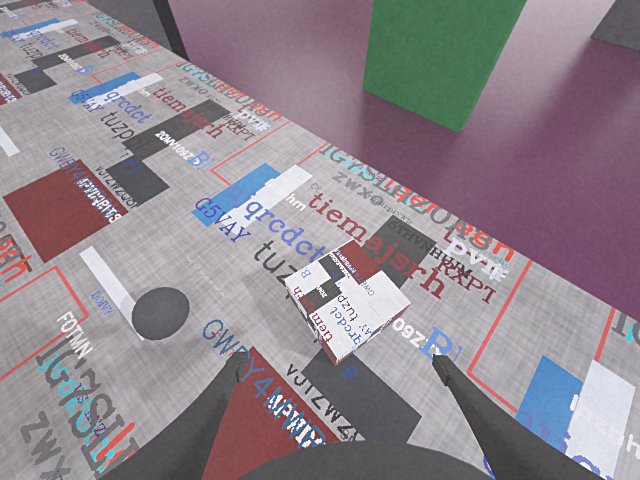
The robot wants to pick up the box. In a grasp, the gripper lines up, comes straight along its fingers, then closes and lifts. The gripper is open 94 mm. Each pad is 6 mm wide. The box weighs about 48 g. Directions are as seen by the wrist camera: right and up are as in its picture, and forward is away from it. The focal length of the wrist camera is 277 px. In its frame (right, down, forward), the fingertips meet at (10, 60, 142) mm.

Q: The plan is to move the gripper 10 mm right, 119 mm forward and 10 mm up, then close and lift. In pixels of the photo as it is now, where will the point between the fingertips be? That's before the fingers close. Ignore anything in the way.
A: (341, 293)

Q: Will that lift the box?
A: No

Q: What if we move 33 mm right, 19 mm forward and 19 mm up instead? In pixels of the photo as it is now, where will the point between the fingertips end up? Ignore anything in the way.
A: (394, 311)

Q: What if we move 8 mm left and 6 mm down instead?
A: (323, 369)

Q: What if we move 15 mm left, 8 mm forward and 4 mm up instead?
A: (310, 343)

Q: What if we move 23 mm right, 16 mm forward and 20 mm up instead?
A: (378, 309)

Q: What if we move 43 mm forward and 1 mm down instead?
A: (335, 331)

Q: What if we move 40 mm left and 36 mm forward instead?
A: (273, 333)

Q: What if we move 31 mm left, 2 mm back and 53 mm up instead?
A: (279, 254)
